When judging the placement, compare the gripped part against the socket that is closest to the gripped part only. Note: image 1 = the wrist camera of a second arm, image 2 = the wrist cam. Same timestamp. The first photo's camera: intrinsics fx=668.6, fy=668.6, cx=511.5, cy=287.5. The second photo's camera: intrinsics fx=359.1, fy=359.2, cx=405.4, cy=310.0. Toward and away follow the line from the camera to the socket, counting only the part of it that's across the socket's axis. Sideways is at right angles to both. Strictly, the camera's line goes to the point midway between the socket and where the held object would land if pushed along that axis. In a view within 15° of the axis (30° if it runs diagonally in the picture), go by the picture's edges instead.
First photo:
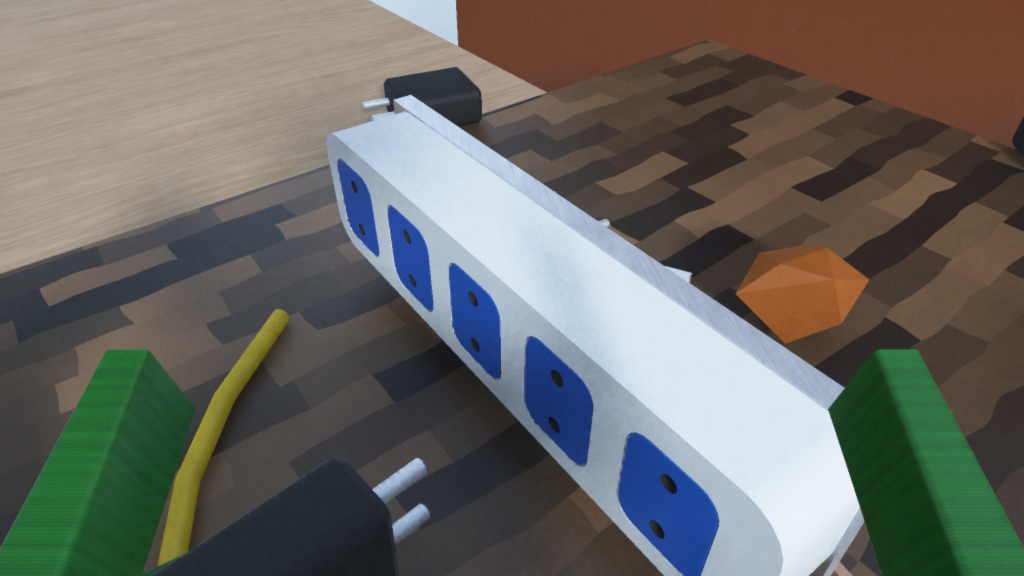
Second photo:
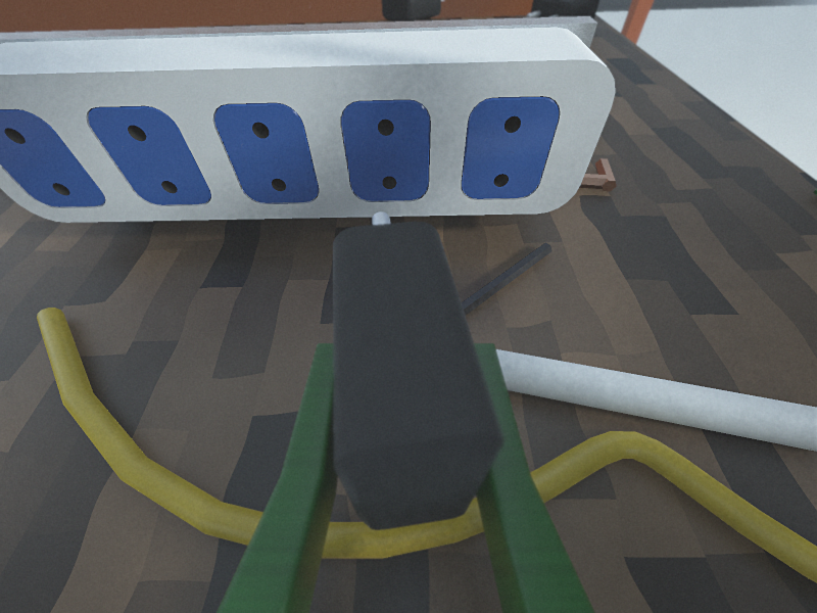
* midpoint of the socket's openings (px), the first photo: [555, 402]
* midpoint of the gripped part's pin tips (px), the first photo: [424, 488]
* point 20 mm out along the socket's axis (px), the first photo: [494, 438]
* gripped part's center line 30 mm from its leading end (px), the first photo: [316, 568]
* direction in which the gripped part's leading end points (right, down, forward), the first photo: [0.72, -0.42, 0.55]
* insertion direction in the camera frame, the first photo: [0.81, -0.38, 0.46]
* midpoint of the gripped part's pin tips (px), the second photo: [382, 248]
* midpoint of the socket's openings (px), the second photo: [387, 156]
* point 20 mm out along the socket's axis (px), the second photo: [385, 191]
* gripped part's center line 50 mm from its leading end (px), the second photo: [409, 427]
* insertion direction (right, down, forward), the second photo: [0.00, -0.78, 0.62]
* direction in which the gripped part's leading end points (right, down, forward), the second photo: [-0.14, -0.75, 0.64]
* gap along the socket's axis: 41 mm
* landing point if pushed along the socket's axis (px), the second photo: [387, 166]
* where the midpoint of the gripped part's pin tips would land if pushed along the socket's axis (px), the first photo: [554, 410]
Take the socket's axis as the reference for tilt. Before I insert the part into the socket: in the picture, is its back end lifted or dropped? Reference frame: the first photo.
Dropped
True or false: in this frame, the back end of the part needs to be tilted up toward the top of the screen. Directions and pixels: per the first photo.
True
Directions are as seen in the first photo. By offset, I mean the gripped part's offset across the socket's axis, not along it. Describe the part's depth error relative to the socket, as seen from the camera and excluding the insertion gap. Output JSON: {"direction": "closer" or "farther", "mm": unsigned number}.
{"direction": "farther", "mm": 3}
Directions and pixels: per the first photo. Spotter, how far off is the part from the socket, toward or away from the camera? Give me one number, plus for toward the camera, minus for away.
-3 mm
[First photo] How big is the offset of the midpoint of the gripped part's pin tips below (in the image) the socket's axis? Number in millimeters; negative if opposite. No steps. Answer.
2
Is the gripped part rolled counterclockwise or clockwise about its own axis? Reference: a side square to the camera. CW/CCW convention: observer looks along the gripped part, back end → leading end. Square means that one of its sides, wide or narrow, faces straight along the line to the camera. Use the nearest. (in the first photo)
counterclockwise
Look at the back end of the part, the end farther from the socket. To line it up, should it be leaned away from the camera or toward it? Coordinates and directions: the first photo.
Away
